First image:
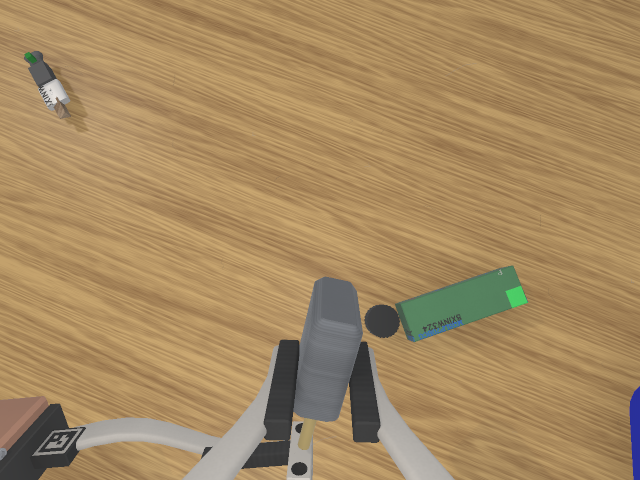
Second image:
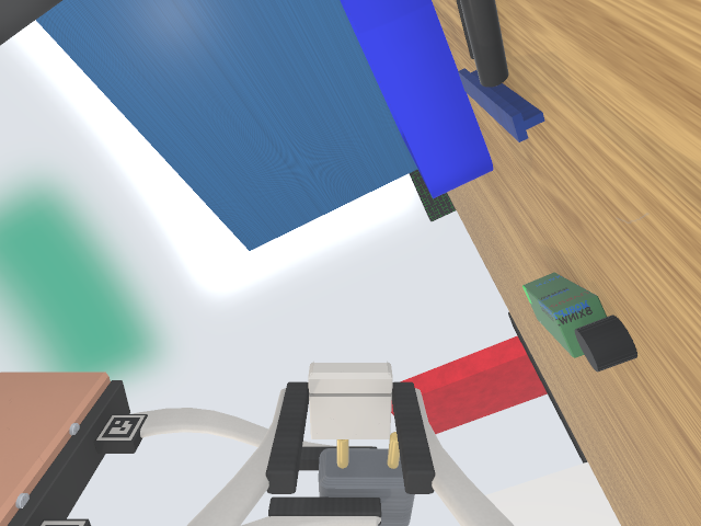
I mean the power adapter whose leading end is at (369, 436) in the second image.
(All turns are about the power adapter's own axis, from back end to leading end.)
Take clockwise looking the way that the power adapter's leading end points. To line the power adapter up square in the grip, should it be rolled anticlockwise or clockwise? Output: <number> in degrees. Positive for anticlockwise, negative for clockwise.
0
